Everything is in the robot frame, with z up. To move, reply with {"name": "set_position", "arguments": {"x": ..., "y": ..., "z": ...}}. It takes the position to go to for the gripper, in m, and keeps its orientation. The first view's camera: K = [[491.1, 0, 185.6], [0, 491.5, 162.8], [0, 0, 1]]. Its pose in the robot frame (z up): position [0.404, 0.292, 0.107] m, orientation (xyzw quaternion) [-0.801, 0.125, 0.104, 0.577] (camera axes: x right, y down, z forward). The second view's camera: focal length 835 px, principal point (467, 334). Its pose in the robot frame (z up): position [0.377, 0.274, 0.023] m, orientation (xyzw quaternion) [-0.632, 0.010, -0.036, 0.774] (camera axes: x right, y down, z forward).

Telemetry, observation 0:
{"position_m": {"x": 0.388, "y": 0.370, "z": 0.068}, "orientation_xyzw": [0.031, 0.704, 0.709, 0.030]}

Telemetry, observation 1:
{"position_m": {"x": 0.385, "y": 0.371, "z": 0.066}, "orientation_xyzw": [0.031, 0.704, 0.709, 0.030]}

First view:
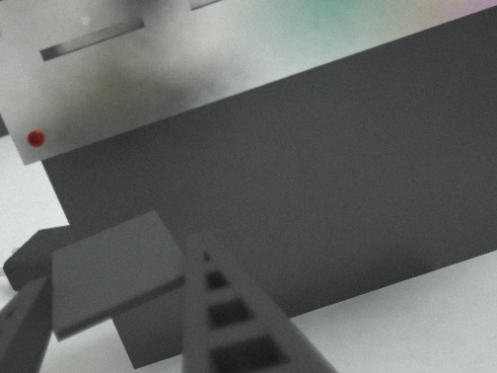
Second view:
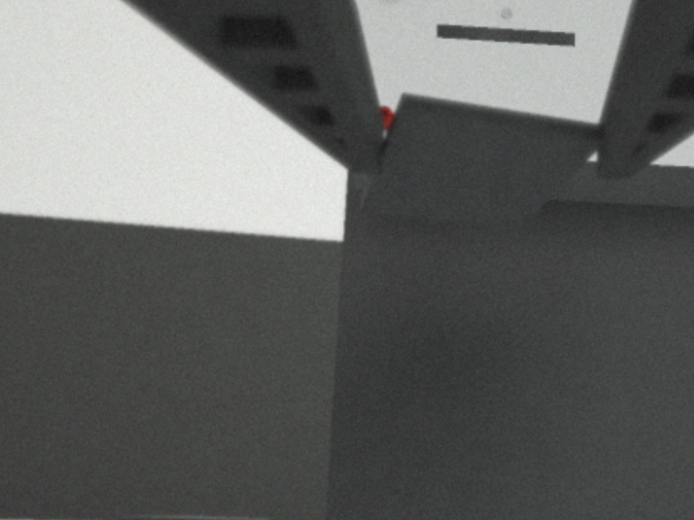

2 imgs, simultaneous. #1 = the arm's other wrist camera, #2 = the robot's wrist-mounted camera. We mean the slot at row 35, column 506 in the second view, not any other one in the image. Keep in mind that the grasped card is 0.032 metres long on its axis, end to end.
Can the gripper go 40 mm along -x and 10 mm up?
{"name": "set_position", "arguments": {"x": 0.345, "y": 0.371, "z": 0.076}}
